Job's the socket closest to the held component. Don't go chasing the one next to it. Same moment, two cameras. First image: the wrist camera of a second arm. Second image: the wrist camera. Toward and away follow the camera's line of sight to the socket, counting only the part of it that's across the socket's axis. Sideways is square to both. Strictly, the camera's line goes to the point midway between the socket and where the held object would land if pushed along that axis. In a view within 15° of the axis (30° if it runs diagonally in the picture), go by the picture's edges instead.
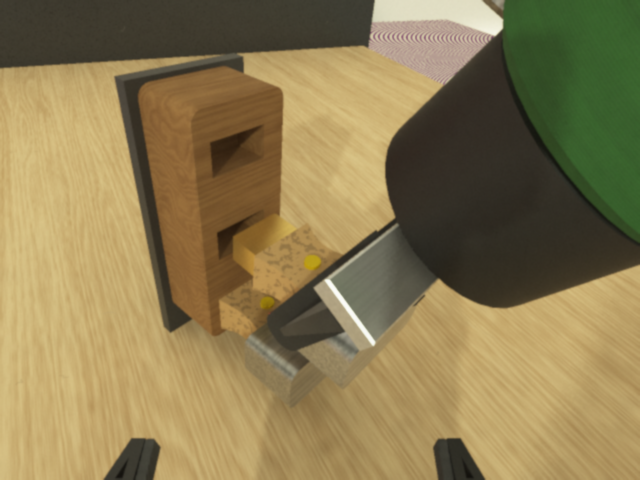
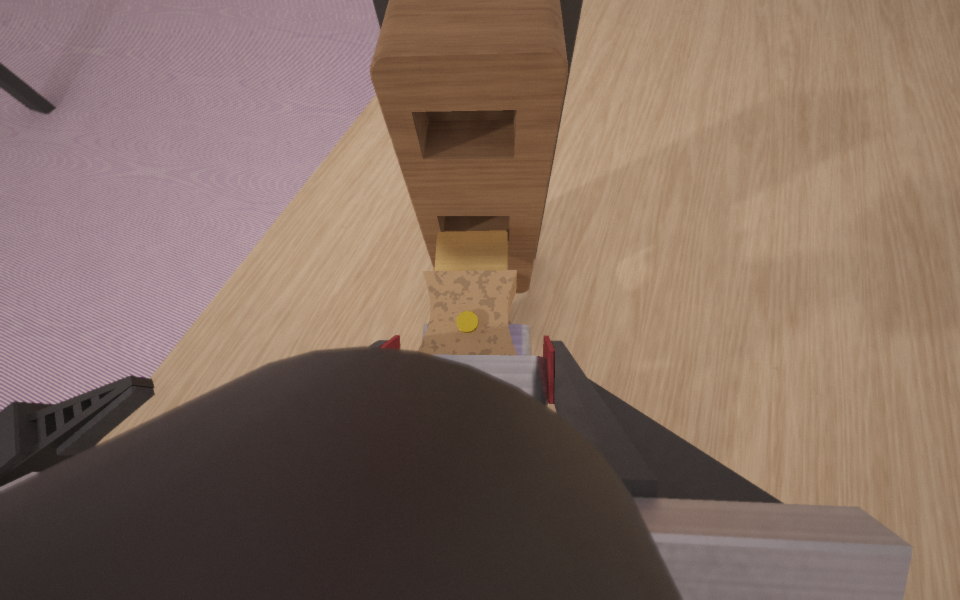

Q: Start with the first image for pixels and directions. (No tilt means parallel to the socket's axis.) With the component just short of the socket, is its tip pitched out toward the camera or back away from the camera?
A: Out toward the camera
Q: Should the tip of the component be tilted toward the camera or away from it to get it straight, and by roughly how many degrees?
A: Away from the camera, 5°
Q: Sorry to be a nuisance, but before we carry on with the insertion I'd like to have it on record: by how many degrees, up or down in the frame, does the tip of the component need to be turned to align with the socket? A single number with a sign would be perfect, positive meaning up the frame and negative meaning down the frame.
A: -4°
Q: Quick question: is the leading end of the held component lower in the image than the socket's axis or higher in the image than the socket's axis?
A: Higher
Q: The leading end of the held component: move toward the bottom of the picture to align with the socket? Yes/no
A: Yes
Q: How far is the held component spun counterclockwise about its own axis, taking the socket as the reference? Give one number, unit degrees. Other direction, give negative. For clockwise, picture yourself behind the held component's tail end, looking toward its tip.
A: 2
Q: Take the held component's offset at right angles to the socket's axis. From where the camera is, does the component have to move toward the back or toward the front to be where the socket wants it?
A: back
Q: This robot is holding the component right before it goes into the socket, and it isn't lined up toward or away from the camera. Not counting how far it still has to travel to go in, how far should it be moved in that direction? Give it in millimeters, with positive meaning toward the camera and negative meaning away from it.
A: -2.6 mm
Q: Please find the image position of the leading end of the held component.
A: (253, 234)
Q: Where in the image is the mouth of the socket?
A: (241, 234)
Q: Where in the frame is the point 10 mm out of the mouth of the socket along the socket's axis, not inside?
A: (256, 243)
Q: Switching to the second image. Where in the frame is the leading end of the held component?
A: (474, 239)
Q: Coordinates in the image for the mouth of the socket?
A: (474, 228)
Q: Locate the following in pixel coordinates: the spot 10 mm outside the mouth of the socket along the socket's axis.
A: (473, 250)
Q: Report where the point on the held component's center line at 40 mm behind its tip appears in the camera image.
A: (470, 347)
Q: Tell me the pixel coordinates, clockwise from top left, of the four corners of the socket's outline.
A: (436, 215), (511, 215), (509, 240), (442, 240)
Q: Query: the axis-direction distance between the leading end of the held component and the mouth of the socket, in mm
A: 7.7 mm
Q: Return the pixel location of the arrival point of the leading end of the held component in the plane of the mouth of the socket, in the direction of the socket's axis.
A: (474, 222)
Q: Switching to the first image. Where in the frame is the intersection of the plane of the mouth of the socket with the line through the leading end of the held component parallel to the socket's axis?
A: (241, 227)
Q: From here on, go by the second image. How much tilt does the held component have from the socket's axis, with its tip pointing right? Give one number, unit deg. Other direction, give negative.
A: -1
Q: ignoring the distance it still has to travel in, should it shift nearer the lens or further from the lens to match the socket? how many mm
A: further from the lens, 3.6 mm
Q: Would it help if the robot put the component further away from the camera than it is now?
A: Yes
